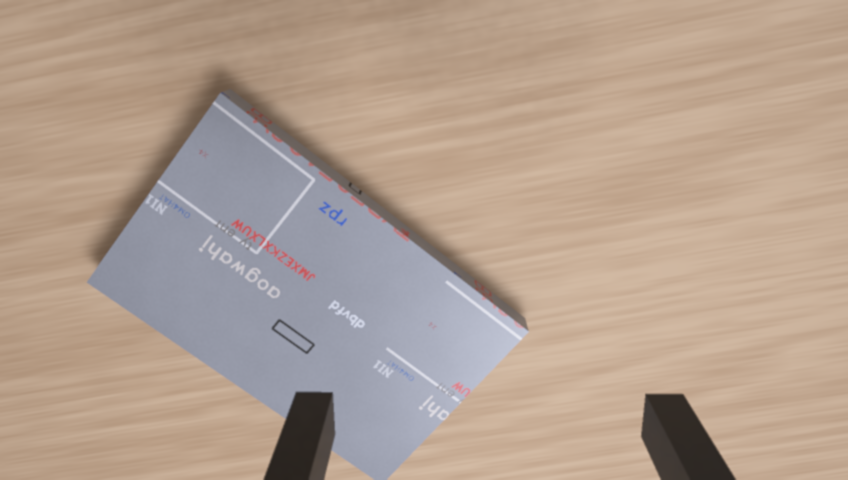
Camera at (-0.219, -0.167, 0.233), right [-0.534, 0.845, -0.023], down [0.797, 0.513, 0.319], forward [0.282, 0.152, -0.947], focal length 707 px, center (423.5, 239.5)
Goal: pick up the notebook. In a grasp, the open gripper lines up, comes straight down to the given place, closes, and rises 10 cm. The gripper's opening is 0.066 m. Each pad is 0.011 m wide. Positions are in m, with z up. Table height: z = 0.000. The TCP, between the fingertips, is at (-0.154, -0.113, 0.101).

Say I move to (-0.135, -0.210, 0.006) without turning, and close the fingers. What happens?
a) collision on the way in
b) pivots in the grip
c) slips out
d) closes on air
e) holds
a

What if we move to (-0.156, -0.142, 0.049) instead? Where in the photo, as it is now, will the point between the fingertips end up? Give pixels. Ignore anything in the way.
(393, 255)

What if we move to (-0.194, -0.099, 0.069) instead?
(619, 248)

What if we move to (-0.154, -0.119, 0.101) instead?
(463, 400)

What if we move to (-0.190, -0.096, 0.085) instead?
(636, 295)
